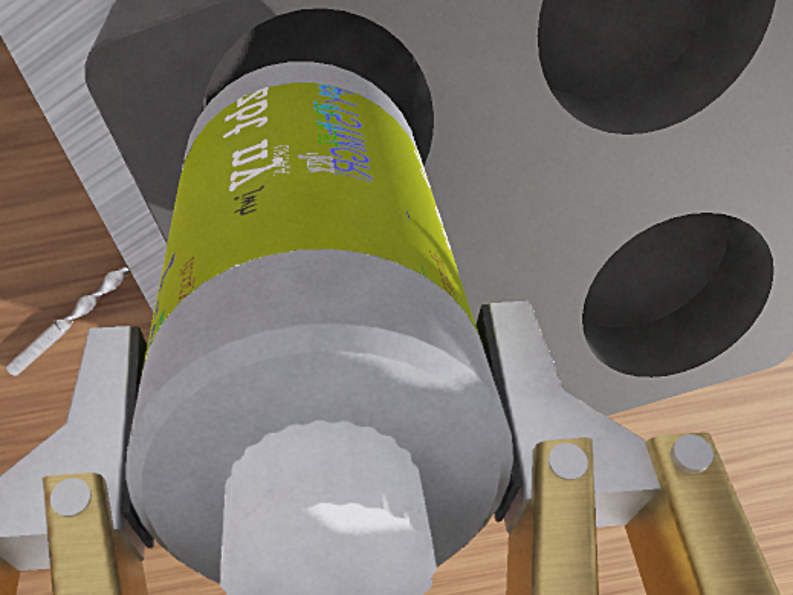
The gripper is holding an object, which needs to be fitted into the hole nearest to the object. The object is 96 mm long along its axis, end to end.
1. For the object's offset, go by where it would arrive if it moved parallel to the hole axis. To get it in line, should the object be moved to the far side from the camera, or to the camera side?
To the camera side, 4.4 mm.
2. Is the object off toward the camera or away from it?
away
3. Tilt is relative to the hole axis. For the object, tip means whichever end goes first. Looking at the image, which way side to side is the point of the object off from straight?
Right
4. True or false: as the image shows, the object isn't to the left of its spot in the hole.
False
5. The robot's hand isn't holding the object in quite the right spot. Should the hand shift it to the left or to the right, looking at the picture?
It should shift it to the right.
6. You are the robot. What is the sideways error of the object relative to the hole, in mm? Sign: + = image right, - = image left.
-4.6 mm
